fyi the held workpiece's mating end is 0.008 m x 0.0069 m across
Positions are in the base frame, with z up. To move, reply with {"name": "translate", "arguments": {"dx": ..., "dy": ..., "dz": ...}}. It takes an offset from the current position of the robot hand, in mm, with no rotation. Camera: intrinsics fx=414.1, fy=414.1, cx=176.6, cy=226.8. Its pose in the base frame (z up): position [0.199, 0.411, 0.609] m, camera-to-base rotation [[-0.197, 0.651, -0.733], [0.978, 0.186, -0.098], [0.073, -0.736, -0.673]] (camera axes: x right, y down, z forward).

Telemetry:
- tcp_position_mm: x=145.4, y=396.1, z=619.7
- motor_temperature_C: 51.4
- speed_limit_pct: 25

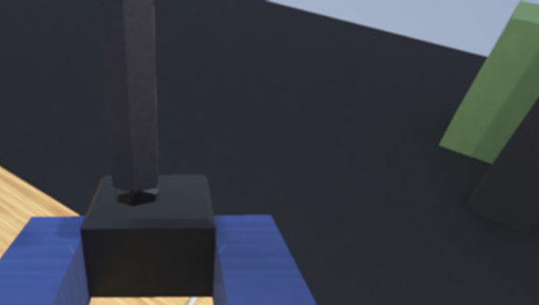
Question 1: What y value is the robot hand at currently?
396.1 mm
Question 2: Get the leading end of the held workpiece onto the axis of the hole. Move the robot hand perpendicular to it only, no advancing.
{"name": "translate", "arguments": {"dx": -12.4, "dy": -3.9, "dz": -3.5}}
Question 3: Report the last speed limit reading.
25%
